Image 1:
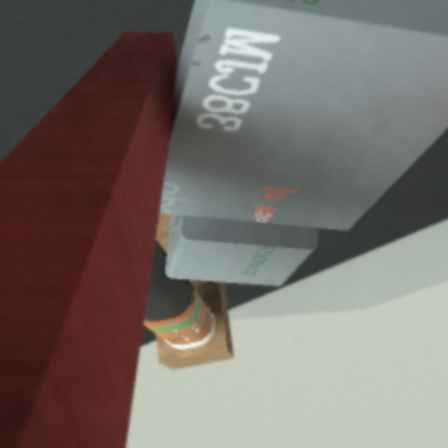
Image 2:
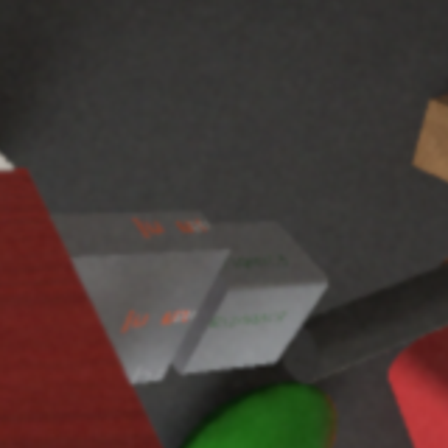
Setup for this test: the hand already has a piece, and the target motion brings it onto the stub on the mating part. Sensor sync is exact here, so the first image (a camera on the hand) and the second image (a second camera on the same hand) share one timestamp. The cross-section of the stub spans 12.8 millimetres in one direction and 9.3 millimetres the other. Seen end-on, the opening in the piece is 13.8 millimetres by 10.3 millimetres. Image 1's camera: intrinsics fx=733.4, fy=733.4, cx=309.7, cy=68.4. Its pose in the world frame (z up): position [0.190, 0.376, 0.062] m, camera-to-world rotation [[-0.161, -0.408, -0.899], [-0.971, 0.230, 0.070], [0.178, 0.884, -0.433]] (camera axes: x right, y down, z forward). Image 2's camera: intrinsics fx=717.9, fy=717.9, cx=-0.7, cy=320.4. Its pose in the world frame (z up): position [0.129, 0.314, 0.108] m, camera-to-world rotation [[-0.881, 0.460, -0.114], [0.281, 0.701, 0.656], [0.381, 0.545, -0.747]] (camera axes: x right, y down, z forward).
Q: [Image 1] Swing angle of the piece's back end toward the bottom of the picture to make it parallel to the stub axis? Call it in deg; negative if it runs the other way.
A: 5
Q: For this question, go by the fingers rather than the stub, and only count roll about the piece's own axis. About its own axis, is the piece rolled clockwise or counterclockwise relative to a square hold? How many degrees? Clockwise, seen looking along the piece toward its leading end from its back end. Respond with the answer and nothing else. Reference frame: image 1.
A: 0 deg
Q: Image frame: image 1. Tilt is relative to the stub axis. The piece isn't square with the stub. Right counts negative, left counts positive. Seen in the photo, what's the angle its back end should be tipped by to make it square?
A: 15°
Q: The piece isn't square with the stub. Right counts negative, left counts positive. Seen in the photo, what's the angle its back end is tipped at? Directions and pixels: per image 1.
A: -15°
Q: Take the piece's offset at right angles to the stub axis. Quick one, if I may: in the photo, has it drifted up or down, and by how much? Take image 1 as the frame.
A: Up, 2.9 mm
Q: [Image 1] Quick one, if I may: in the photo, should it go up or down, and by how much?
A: Down, 2.9 mm
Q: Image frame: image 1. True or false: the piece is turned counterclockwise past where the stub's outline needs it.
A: False
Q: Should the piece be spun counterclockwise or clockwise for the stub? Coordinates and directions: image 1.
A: Counterclockwise
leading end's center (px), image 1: (228, 234)
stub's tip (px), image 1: (128, 262)
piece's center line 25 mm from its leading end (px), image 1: (261, 176)
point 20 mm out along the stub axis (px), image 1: (101, 235)
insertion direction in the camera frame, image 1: [-0.02, 0.44, 0.90]
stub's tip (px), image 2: (299, 354)
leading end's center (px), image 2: (275, 292)
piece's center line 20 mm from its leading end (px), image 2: (176, 300)
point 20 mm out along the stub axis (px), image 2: (210, 390)
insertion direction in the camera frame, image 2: [0.92, -0.32, 0.23]
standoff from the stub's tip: 8.6 mm
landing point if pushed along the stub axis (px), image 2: (315, 277)
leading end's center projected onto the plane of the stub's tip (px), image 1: (231, 246)
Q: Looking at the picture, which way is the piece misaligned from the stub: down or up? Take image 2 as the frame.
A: Up
